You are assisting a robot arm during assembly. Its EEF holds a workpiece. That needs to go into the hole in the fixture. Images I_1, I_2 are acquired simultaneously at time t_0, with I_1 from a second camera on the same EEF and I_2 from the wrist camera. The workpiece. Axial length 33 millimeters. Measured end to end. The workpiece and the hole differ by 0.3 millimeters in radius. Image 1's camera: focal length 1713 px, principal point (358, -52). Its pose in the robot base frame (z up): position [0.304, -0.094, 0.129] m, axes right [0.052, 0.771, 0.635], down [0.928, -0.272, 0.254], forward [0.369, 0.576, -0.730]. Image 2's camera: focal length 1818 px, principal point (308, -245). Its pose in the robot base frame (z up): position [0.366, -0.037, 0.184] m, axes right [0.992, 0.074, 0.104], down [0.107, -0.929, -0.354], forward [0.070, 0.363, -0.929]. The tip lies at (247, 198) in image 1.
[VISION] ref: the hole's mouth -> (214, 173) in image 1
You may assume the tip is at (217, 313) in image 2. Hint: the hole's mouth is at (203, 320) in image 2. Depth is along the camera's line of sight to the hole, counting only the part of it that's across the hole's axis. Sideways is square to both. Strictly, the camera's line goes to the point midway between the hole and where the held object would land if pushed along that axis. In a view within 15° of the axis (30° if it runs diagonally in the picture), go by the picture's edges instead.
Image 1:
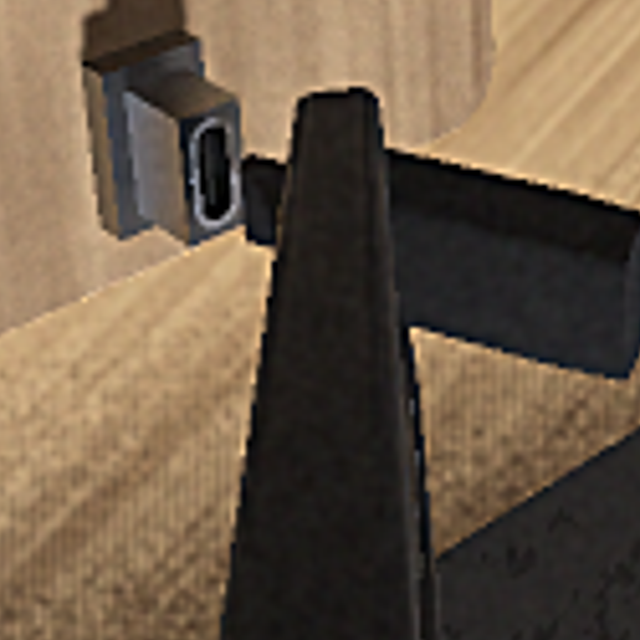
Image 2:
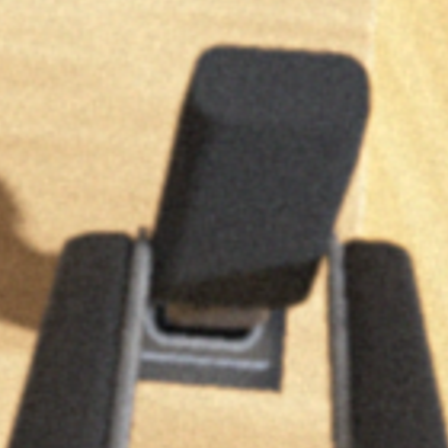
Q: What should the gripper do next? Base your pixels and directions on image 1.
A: Tilt the workpiece's back end 15° down in the image and 20° closer to the camera, pivoting on its tip. Twist it 4° clockwise, as seen from its back end. Move the workpiece 0.9 mm closer to the camera. Then push it straight in.

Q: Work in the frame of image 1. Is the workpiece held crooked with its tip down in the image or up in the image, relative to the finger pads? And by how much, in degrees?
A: 8° up
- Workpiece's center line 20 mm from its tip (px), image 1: (475, 256)
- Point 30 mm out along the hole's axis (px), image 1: (460, 322)
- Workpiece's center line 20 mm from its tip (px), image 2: (254, 183)
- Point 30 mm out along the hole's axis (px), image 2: (225, 292)
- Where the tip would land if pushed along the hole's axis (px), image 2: (214, 316)
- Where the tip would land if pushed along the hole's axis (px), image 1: (219, 180)

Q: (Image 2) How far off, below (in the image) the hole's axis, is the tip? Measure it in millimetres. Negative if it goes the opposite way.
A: -0.3

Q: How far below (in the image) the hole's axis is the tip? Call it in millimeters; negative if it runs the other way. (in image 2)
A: -0.3
